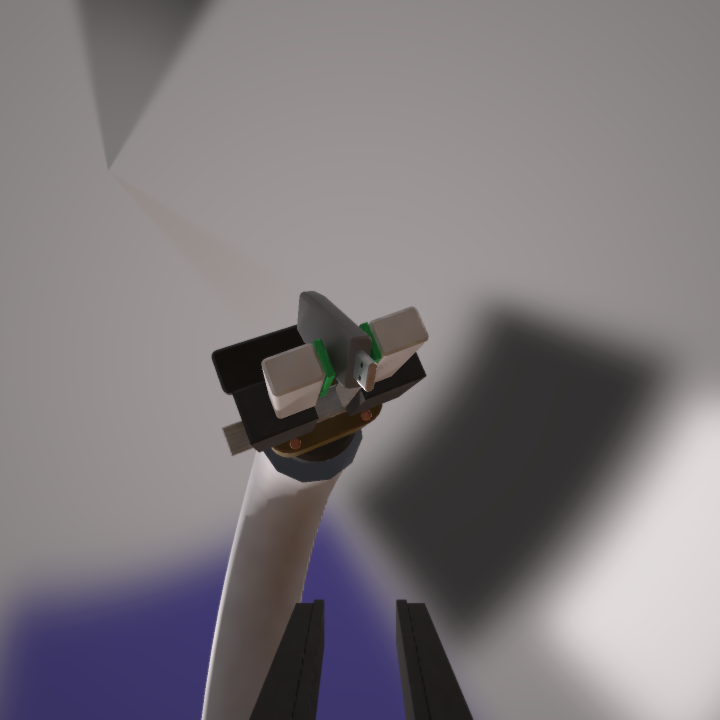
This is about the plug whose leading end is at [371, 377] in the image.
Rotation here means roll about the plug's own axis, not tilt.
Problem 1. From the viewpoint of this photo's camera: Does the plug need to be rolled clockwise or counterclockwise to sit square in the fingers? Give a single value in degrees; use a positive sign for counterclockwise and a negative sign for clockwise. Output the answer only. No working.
18.7
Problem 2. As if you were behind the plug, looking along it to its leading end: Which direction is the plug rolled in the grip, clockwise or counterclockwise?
Counterclockwise
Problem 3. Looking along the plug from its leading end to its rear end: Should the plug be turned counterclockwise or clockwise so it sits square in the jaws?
Counterclockwise
